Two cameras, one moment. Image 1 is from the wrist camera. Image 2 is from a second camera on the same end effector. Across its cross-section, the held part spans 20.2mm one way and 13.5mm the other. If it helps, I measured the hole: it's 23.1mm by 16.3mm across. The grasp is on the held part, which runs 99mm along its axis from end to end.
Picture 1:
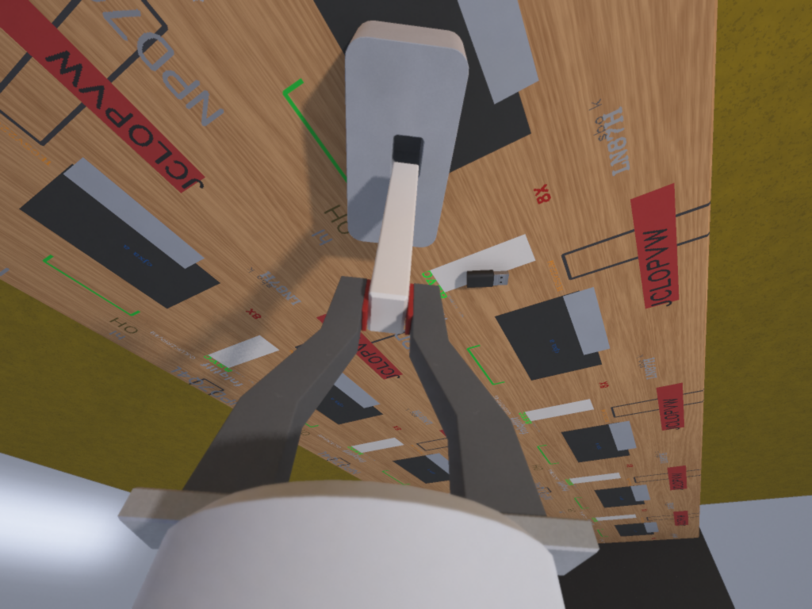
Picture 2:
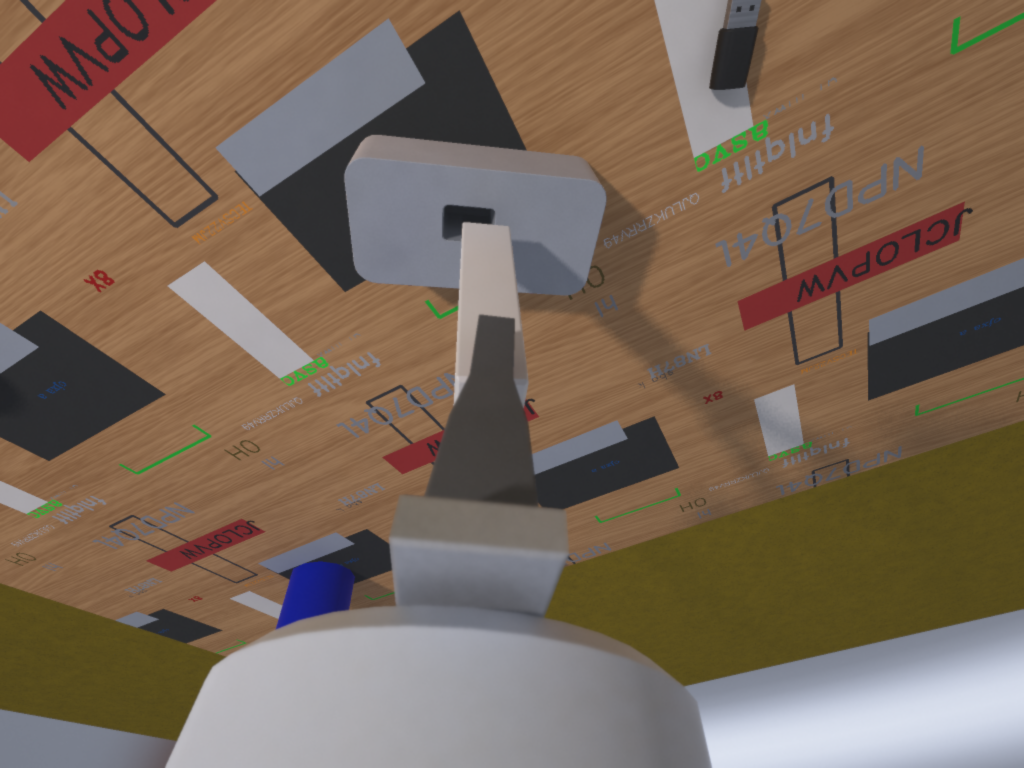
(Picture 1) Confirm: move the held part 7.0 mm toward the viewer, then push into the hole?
Yes. It's already straight, so go ahead.
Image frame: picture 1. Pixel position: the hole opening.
(406, 157)
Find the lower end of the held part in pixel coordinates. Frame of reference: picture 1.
(404, 180)
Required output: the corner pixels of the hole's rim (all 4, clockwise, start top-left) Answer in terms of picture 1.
(393, 134), (424, 138), (418, 179), (390, 175)
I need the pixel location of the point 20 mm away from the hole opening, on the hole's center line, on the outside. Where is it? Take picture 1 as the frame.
(405, 176)
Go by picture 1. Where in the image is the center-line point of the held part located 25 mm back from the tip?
(401, 205)
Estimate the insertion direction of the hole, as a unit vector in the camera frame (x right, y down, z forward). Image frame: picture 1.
[0.04, -0.73, 0.68]
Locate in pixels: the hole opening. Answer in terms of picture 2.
(468, 225)
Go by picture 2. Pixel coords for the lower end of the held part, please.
(485, 237)
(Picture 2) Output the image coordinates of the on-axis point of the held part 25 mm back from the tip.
(486, 266)
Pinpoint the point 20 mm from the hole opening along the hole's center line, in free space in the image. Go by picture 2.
(469, 245)
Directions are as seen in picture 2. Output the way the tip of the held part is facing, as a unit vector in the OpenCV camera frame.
[-0.06, -0.68, 0.73]
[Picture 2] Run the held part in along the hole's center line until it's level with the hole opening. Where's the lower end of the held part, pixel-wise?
(484, 226)
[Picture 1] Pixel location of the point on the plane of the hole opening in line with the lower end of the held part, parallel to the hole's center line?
(405, 169)
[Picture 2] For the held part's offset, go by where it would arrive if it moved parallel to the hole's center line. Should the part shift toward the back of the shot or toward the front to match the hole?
Toward the front
